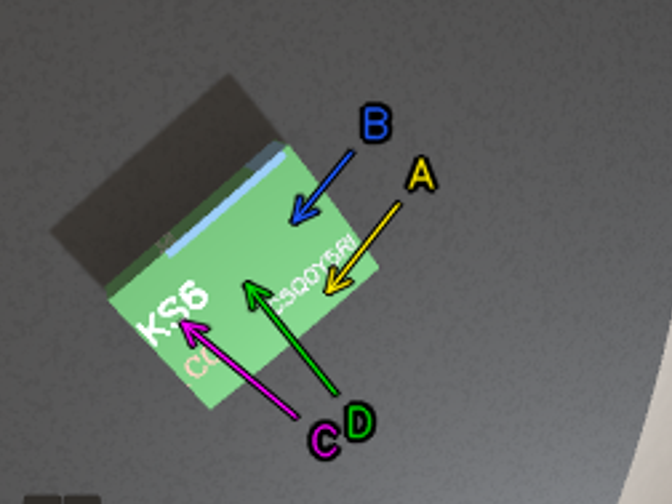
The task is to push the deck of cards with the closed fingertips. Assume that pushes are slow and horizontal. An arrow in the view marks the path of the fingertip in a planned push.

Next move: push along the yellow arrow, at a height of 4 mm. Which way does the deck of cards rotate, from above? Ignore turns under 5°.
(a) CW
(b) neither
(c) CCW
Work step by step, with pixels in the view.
The push goes from (398, 204) to (328, 291).
In the view, it goes mostly down.
The center of mass is at (244, 277). Projected to the push's height, it's at (241, 273).
The push's line passes right of the center of mass.
Pushing down, right of the center of mass, turns it clockwise.
Answer: a
